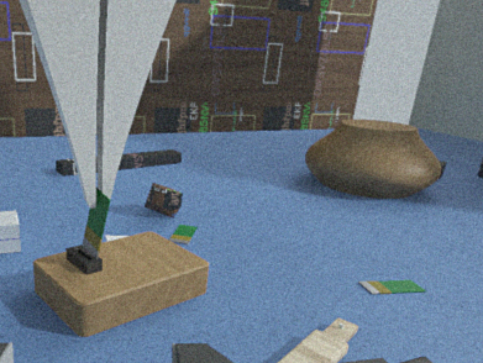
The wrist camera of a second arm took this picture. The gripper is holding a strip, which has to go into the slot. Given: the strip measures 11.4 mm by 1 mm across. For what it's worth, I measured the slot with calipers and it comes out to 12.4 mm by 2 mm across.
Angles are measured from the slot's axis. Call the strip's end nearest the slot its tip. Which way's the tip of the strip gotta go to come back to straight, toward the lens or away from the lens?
Toward

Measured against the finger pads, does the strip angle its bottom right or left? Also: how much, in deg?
8 degrees left

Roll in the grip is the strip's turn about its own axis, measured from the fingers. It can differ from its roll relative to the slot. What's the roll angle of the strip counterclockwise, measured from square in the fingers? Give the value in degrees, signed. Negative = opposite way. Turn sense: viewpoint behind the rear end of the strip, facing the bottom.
19

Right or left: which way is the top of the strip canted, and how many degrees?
Right, 10 degrees

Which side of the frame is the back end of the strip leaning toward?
Right
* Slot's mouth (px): (83, 253)
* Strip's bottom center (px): (89, 251)
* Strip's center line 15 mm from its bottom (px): (96, 221)
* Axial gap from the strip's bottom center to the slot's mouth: 2 mm
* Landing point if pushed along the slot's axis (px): (90, 254)
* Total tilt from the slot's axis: 14 degrees
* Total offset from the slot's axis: 3 mm
